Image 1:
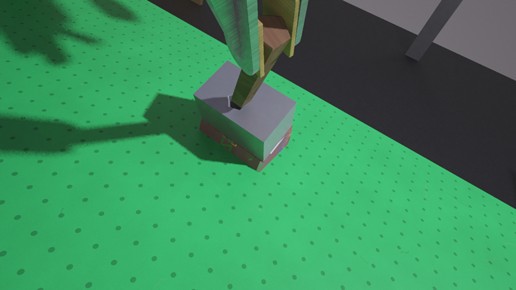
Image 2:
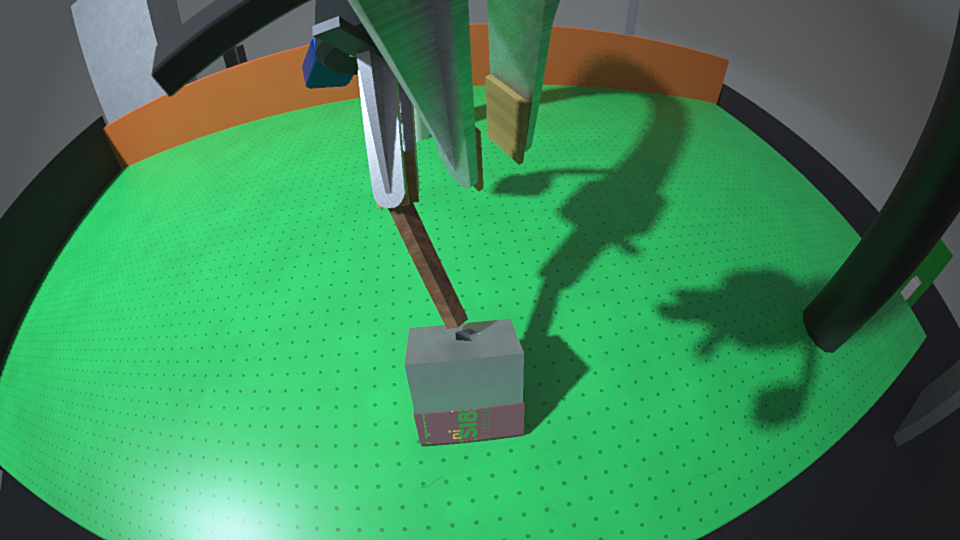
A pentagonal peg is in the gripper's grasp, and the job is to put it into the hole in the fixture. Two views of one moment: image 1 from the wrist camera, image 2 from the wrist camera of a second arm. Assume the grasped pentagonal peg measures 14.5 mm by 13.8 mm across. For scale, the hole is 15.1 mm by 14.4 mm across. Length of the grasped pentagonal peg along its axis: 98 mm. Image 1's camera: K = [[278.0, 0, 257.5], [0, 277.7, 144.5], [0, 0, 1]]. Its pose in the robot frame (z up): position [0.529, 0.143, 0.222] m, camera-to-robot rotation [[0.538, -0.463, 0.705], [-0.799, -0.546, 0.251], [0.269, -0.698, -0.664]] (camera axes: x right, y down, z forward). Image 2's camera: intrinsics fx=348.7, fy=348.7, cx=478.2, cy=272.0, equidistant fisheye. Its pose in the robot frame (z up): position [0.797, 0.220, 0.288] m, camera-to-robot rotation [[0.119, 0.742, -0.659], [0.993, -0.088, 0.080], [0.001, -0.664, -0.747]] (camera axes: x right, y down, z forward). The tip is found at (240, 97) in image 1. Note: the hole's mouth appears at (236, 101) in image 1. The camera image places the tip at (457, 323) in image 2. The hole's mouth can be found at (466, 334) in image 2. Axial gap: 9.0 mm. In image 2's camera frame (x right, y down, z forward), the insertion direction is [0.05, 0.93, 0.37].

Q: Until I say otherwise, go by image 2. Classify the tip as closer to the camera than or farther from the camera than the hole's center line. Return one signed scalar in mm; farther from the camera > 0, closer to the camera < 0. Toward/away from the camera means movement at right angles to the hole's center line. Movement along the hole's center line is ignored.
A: -0.1
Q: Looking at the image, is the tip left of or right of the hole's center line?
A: left
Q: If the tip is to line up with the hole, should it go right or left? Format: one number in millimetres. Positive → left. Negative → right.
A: -4.6
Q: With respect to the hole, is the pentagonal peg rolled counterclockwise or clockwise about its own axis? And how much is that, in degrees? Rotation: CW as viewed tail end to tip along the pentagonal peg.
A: clockwise, 14 deg
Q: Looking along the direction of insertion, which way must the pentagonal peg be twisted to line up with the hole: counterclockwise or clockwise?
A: counterclockwise
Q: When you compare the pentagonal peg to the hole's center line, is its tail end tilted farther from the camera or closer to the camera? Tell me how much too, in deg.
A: farther, 8 deg
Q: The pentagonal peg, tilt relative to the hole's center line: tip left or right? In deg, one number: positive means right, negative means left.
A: +20
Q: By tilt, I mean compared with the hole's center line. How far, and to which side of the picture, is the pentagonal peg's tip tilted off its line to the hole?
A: 20° to the right
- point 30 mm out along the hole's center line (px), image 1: (233, 75)
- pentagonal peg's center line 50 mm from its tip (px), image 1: (251, 73)
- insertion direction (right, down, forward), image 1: [0.01, 0.41, 0.91]
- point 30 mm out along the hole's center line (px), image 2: (462, 291)
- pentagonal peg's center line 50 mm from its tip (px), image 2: (421, 249)
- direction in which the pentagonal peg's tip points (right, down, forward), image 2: [0.40, 0.88, 0.23]
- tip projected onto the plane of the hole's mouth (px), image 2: (458, 335)
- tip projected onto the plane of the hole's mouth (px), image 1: (241, 104)
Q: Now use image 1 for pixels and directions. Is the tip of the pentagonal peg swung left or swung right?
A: It's swung left.
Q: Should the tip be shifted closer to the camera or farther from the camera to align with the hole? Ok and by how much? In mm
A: farther, 3.3 mm
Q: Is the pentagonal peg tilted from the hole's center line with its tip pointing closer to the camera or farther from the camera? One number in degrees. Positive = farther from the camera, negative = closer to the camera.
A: +20
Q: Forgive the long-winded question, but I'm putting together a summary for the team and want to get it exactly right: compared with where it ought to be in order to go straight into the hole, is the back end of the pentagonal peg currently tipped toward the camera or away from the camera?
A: Toward
